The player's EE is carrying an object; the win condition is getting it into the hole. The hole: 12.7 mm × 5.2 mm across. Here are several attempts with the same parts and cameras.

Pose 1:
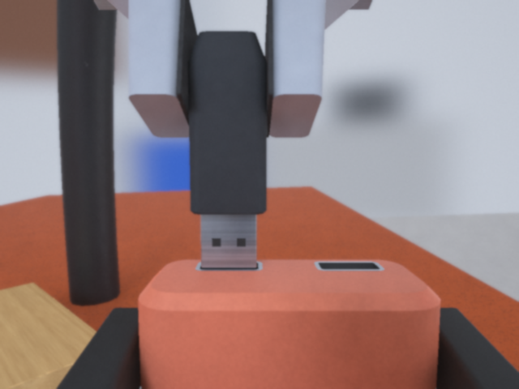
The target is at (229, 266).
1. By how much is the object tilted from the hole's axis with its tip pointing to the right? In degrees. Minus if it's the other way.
0.0
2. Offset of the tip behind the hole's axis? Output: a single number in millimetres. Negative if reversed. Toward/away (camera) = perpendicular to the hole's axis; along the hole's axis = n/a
0.0
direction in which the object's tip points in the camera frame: [0.00, 0.99, 0.10]

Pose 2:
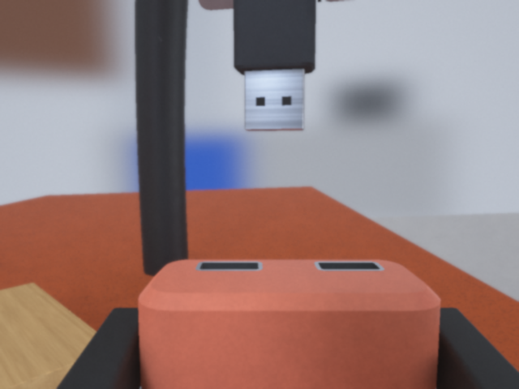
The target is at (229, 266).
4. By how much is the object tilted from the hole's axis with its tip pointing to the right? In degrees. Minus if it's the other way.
0.1
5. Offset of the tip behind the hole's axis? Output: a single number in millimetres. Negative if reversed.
-2.3
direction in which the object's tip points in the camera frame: [0.00, 0.99, 0.10]
